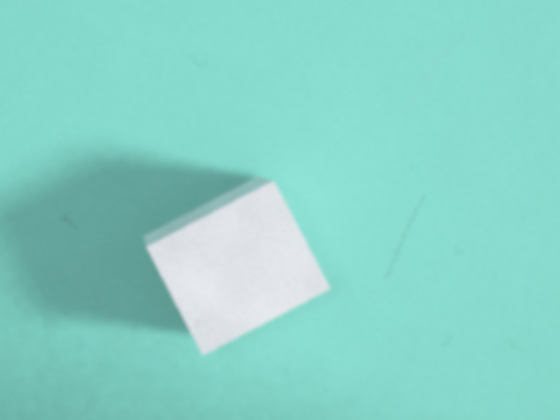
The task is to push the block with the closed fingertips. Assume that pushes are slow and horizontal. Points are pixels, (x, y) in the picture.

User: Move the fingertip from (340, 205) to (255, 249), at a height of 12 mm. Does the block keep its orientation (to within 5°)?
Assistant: Yes
